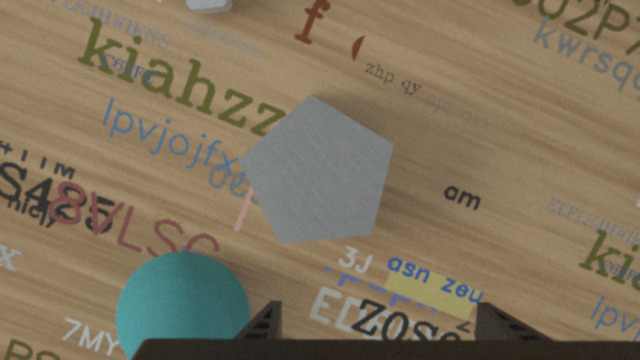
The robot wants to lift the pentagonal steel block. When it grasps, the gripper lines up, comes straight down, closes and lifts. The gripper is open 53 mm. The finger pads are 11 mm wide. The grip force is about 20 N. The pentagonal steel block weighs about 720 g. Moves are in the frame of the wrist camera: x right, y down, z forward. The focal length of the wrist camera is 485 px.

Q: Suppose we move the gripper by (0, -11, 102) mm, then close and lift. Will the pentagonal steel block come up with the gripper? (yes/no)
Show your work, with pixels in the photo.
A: Open fingertips: (297, 235) and (407, 236)
Their height above the table: 20 mm
Way in: a finger hits the pentagonal steel block at (291, 229).
Answer: no
